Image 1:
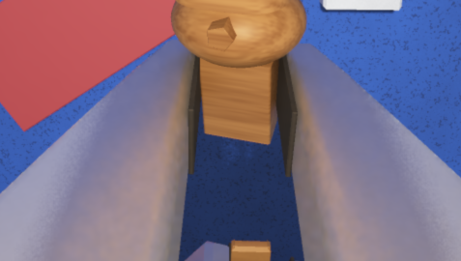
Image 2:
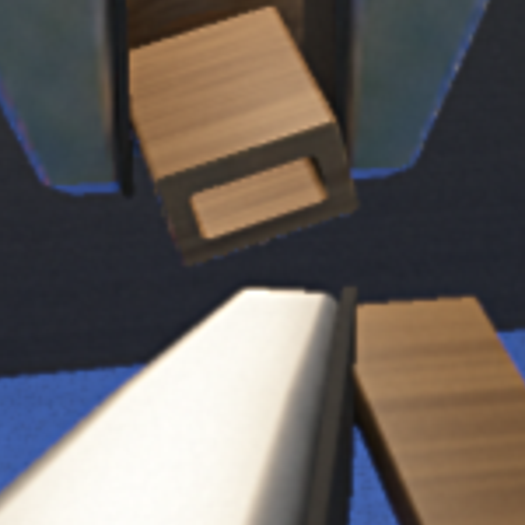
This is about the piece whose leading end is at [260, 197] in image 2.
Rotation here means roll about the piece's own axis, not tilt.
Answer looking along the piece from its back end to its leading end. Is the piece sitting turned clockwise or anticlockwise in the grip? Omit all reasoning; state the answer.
Clockwise
